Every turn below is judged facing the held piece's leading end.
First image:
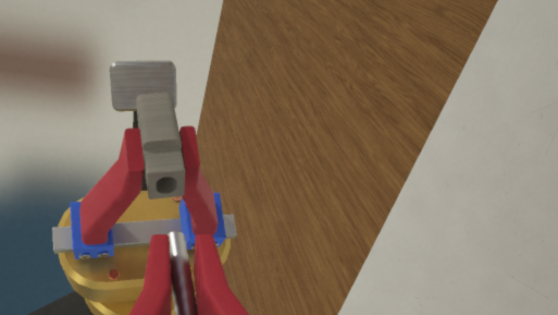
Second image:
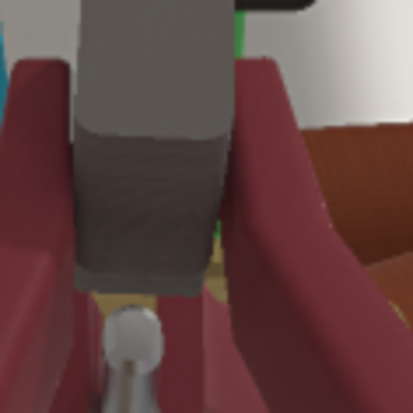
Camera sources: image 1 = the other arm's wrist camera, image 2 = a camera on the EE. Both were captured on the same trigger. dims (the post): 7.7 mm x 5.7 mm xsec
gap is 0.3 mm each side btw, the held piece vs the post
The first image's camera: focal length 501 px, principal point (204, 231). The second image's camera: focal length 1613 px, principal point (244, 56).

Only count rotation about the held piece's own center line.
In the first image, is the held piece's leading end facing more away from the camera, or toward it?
Toward
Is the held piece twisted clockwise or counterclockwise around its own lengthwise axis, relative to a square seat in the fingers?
Counterclockwise
